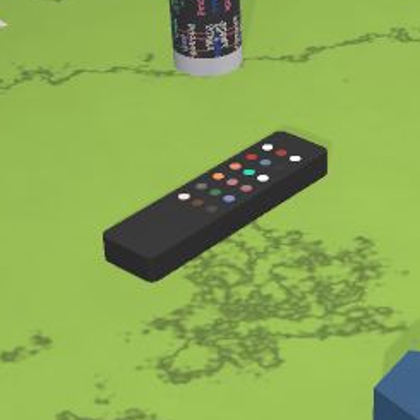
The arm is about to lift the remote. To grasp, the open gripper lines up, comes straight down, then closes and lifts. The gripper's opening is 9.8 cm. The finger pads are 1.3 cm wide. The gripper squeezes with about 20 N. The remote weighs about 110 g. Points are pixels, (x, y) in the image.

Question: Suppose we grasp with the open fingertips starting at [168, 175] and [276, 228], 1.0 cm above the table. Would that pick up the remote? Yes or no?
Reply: Yes
